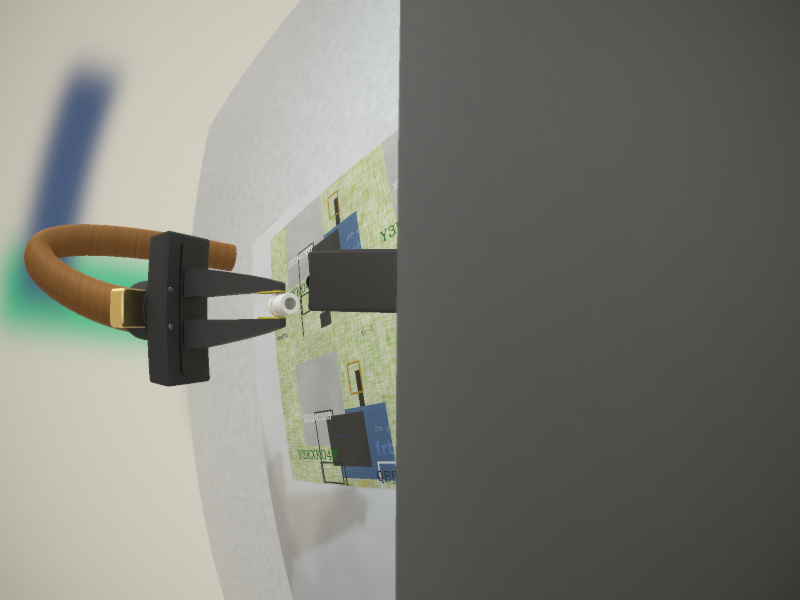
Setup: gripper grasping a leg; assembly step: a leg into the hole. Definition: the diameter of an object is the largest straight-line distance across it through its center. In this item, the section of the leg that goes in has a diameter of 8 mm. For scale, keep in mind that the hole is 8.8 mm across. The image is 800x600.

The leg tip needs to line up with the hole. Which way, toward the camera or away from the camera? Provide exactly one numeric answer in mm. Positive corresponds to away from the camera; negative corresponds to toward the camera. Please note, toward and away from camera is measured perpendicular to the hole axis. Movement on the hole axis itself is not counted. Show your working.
Tip at (310, 281), hole at (290, 303)
Gap along the axis ≈ 55.6 mm
Pushed straight in, it lands at (278, 289)
Its miss has a component of 9.5 px toward the camera
Scale that way ≈ 1.31 px/mm
Offset = 9.5 / 1.31 = 7.3 mm
Answer: 7.3
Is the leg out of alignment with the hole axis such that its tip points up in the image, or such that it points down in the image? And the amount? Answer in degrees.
8° up
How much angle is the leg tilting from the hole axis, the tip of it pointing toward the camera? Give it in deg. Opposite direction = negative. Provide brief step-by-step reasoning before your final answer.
Tip at (310, 281)
50 mm back along its center line: (380, 282)
If it were straight, that would be at (357, 270)
The difference has a component of 23.1 px away from the camera
At about 1.78 px/mm, that's 23.1 / 1.78 = 13.0 mm
Its rear end leans asin(13.0 / 50) = 15° that way, so its tip points toward the camera
Answer: 15
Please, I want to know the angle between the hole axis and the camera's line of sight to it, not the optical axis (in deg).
22
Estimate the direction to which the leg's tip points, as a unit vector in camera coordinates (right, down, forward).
[-0.82, -0.02, 0.57]
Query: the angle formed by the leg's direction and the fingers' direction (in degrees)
46
